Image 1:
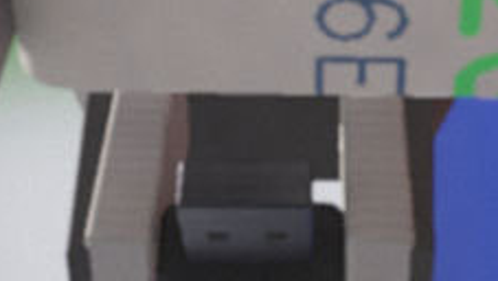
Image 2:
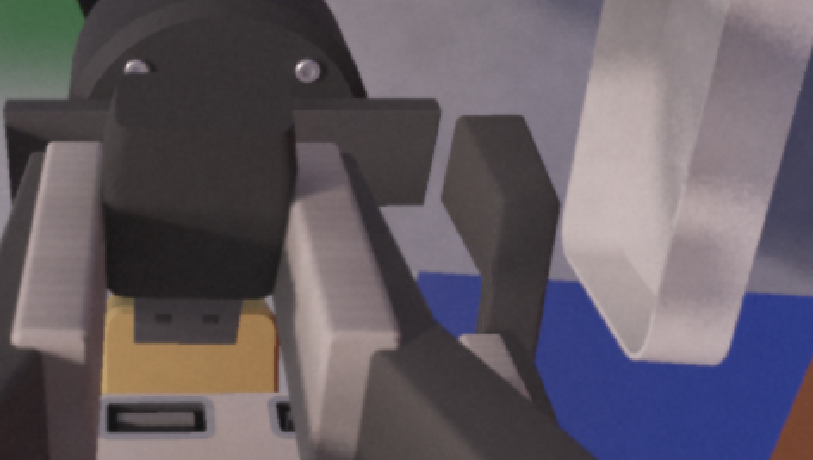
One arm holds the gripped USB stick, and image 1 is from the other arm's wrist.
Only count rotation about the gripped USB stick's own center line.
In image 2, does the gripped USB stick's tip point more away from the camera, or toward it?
away
